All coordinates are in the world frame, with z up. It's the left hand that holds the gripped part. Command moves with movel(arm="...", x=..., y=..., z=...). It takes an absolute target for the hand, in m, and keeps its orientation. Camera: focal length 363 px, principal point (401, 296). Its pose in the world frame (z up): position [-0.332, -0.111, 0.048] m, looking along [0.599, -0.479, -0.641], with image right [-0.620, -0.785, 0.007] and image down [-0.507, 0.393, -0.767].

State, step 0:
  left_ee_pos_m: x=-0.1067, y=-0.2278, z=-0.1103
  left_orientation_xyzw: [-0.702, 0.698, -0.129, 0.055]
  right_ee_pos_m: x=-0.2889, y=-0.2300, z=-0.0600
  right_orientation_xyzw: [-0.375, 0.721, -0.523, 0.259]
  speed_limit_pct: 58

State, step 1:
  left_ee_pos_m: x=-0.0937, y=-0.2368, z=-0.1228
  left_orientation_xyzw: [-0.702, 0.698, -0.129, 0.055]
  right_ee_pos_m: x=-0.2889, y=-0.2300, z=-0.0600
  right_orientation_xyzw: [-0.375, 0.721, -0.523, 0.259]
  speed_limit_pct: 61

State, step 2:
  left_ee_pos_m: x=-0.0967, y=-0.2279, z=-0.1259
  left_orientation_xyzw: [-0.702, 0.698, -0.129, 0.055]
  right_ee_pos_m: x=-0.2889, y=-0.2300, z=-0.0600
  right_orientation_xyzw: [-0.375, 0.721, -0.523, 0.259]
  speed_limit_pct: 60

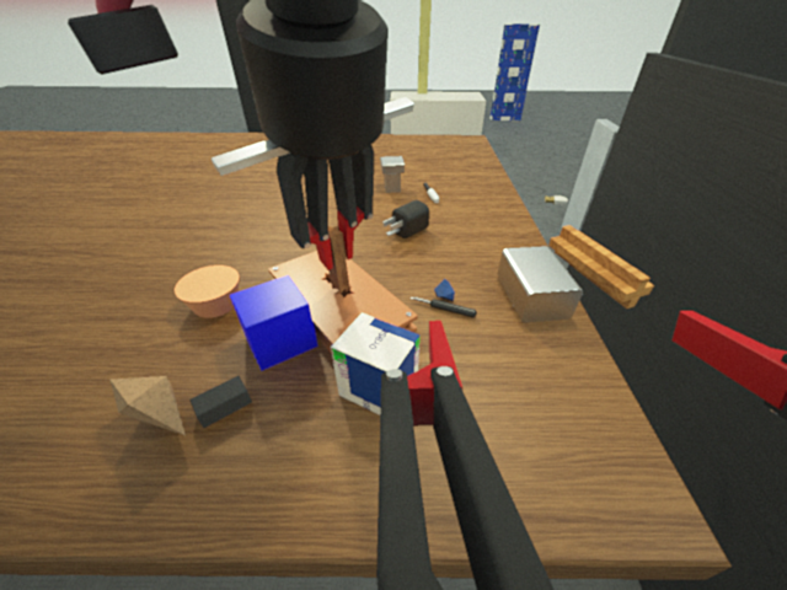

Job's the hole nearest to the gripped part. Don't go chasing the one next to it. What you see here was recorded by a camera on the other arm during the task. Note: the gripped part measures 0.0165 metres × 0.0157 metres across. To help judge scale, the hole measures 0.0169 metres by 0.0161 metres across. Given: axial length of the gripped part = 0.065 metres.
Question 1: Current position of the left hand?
x=-0.0967, y=-0.2279, z=-0.1259
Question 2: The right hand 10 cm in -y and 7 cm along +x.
movel(arm="right", x=-0.2189, y=-0.3300, z=-0.0600)
